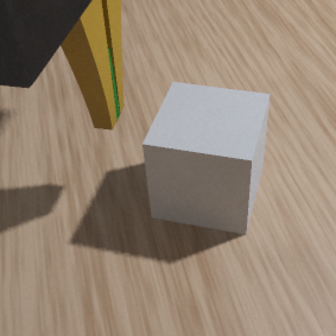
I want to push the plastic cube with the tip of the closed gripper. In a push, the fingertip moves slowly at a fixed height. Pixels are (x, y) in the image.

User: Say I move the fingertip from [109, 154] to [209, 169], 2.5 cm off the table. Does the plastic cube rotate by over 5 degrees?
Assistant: Yes

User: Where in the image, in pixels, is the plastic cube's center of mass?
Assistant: [209, 157]
